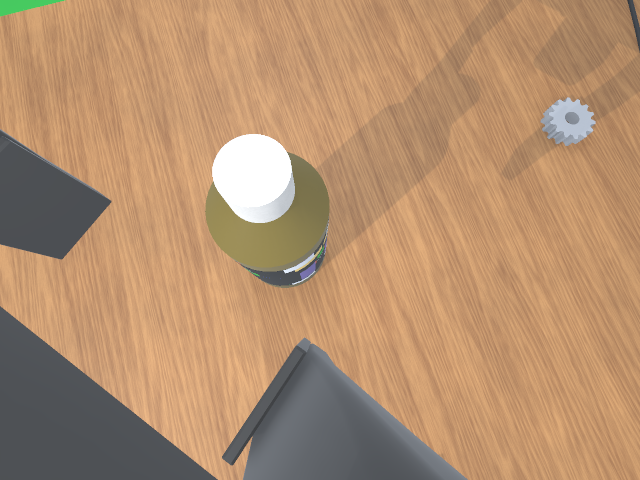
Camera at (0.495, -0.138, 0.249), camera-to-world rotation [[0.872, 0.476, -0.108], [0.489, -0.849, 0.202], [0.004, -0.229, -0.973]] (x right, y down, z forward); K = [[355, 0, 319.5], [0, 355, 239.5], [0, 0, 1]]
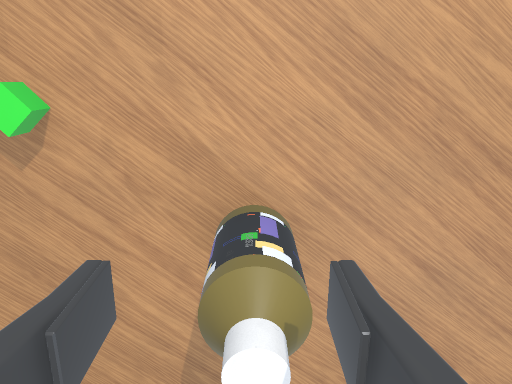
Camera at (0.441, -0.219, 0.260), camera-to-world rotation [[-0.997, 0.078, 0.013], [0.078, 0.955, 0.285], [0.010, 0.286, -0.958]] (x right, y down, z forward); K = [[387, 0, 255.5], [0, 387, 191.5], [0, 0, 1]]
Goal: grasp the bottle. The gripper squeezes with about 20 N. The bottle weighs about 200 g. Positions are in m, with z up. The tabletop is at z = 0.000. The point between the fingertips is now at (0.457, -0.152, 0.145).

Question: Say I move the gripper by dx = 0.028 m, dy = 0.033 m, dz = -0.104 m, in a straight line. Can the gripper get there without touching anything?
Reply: No.

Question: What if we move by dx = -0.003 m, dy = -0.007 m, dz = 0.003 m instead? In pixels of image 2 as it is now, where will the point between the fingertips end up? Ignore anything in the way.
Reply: (228, 273)

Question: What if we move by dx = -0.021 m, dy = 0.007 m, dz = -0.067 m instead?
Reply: (274, 228)
